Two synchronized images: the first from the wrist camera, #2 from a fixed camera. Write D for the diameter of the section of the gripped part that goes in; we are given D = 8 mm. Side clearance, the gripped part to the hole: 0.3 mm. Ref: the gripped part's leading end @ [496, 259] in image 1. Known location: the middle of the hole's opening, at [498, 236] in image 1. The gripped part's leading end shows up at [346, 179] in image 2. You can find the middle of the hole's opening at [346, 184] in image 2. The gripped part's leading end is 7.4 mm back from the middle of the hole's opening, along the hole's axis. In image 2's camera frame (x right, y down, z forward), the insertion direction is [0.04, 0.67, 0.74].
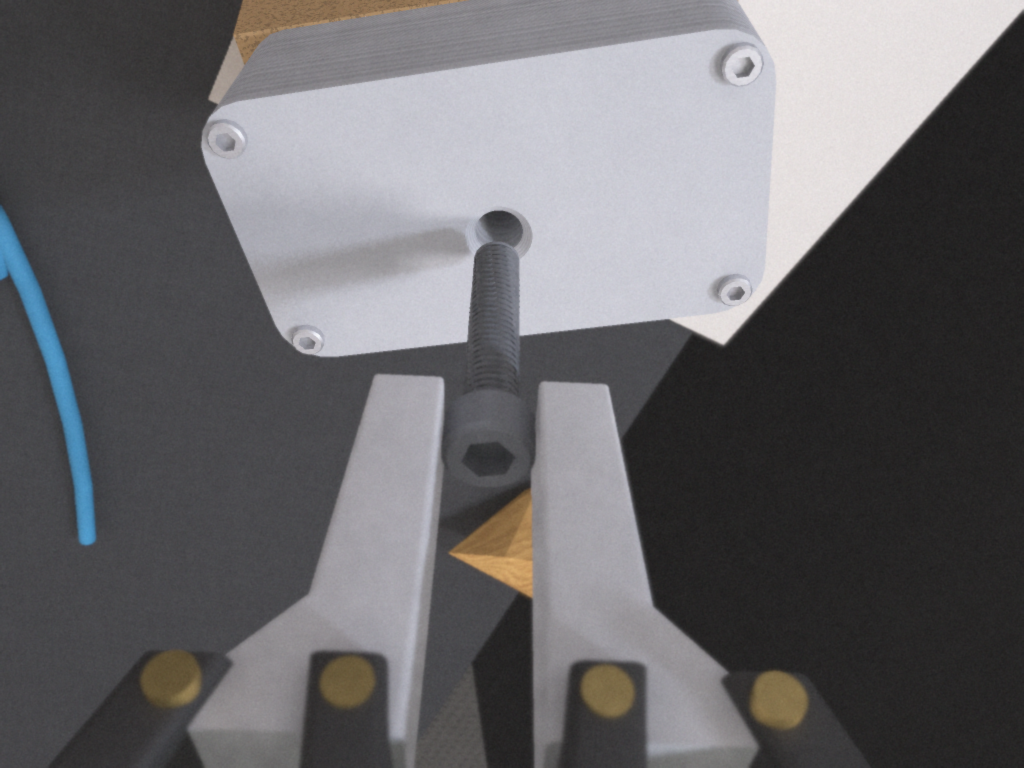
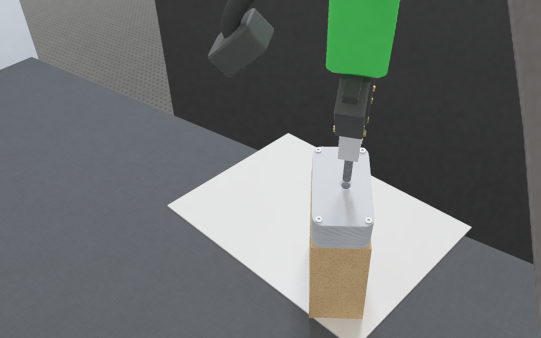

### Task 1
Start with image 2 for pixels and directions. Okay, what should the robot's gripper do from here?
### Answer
It's lined up and straight, so slide it straight in.
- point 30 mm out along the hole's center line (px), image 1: [494, 342]
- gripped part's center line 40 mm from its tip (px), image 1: [489, 425]
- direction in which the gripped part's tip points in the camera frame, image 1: [0.01, -0.67, 0.74]
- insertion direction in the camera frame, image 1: [0.01, -0.66, 0.75]
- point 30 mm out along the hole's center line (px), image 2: [348, 161]
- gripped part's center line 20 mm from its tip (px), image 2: [348, 163]
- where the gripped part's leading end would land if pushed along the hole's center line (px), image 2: [346, 184]
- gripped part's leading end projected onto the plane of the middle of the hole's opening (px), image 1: [497, 236]
